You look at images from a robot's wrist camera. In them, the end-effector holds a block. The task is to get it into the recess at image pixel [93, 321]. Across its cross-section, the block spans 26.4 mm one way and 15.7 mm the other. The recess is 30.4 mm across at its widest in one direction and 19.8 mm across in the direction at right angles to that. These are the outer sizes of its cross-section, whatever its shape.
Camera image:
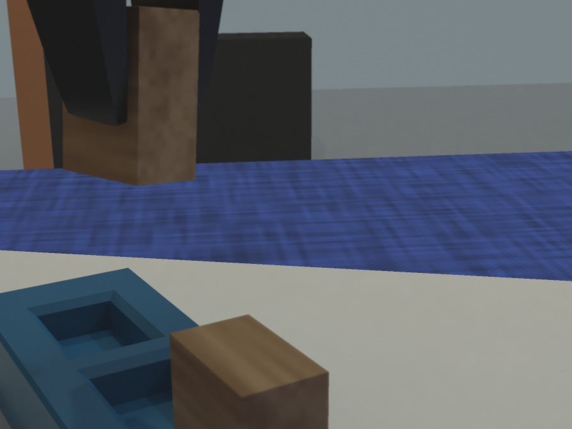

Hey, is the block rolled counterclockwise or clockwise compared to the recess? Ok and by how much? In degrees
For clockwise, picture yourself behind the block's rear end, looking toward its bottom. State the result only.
16 degrees counterclockwise
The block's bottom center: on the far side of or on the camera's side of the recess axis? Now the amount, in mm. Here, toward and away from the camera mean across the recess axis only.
15.8 mm to the camera's side
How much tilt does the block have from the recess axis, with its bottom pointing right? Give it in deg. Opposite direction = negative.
-4
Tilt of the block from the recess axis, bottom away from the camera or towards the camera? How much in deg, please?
6 degrees towards
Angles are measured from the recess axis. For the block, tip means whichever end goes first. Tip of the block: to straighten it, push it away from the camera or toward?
Away
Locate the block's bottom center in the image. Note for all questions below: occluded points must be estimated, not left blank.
[128, 174]
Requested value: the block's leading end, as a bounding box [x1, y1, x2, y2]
[63, 165, 195, 186]
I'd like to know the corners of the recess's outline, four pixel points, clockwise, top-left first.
[36, 309], [109, 293], [154, 335], [74, 354]
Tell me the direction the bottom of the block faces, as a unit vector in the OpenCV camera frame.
[-0.04, 0.98, 0.21]
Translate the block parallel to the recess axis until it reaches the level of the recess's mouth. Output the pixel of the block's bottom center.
[139, 345]
